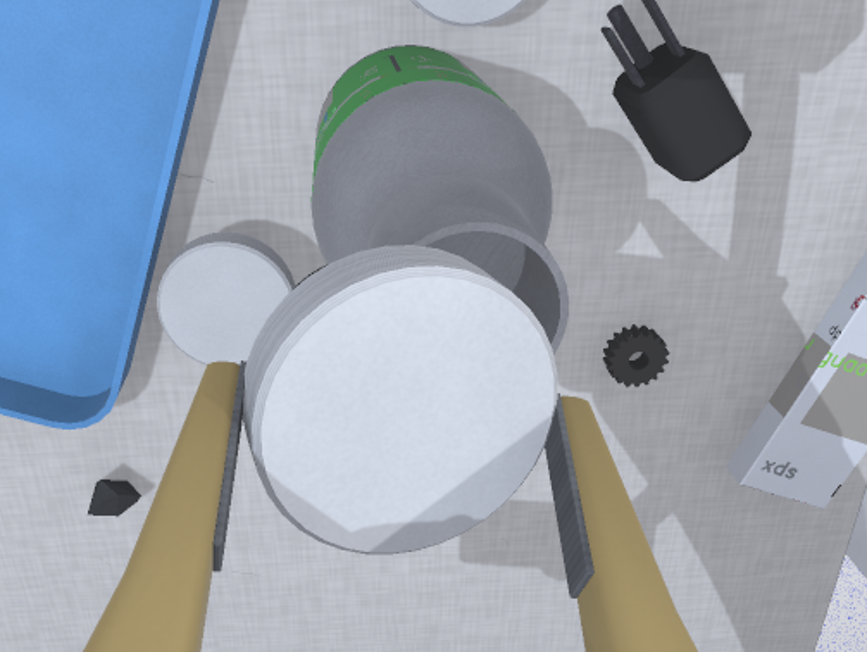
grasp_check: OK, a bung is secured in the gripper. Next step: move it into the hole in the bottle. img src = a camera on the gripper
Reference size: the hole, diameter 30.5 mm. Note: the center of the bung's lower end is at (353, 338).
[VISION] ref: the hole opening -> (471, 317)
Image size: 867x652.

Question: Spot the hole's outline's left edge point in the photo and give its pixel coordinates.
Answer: (384, 336)
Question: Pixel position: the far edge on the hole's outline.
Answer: (484, 393)
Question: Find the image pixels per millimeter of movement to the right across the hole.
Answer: 5.9
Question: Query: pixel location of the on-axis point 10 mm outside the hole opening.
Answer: (480, 342)
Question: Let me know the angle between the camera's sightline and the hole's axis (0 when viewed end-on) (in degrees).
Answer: 25.5°
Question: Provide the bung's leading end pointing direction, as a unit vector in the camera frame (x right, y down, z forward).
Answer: [-0.28, -0.42, 0.87]
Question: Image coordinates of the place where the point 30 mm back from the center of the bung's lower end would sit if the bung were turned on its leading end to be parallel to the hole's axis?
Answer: (359, 437)
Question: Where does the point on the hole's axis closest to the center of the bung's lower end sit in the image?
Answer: (479, 338)
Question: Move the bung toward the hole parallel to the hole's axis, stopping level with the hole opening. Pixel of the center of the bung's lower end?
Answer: (352, 317)
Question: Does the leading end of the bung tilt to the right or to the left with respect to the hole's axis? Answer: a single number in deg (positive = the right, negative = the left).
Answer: -13.7
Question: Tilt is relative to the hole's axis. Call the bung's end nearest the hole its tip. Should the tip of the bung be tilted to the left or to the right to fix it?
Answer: The tip should be tilted to the right.
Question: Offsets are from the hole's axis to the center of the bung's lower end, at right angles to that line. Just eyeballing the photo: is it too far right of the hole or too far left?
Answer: It's too far left.
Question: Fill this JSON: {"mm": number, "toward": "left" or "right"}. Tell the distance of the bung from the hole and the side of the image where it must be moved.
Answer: {"mm": 19.7, "toward": "right"}
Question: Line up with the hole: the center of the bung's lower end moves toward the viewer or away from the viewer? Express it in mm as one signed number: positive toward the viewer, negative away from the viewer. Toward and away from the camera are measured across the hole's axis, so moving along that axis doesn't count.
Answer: -4.7
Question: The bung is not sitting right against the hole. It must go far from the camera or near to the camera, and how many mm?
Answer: Far from the camera, by 4.7 mm.
